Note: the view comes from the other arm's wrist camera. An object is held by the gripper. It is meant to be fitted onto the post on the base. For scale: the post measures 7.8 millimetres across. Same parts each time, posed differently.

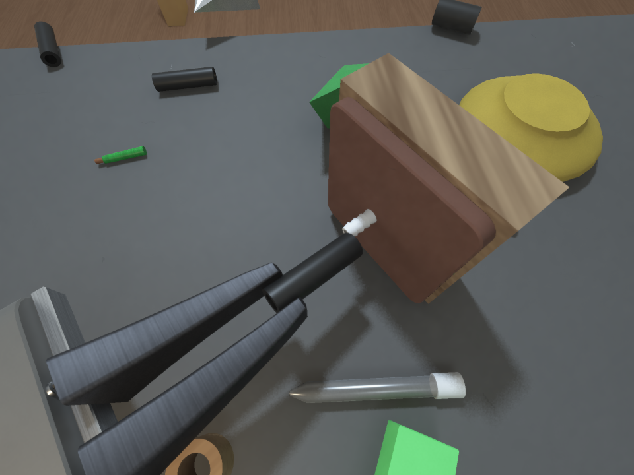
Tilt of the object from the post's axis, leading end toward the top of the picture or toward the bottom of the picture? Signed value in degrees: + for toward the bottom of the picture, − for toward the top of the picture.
0
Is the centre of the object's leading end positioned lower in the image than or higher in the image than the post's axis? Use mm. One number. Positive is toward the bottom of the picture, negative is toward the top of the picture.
6
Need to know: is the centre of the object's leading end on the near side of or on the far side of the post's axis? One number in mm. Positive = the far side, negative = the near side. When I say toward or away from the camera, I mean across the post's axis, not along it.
-2
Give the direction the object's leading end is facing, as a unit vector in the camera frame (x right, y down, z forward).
[0.77, -0.51, 0.40]

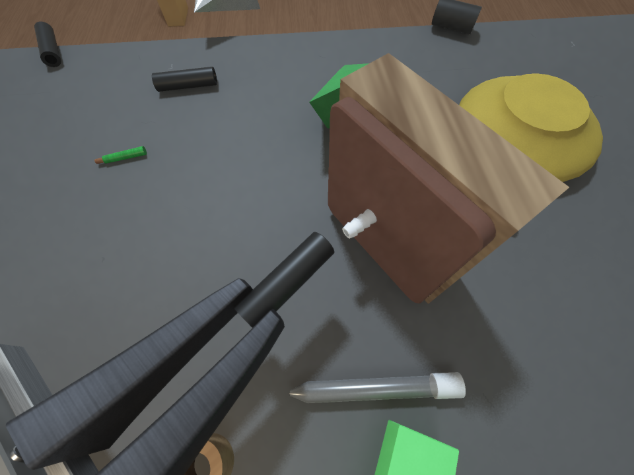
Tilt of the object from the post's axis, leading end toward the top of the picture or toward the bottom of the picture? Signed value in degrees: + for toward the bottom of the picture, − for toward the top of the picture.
-9
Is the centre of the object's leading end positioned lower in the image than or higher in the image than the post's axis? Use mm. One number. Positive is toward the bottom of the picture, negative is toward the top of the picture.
-2
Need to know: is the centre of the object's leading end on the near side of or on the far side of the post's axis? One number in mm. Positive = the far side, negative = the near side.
-7
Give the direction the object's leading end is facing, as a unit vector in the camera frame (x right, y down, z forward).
[0.69, -0.66, 0.29]
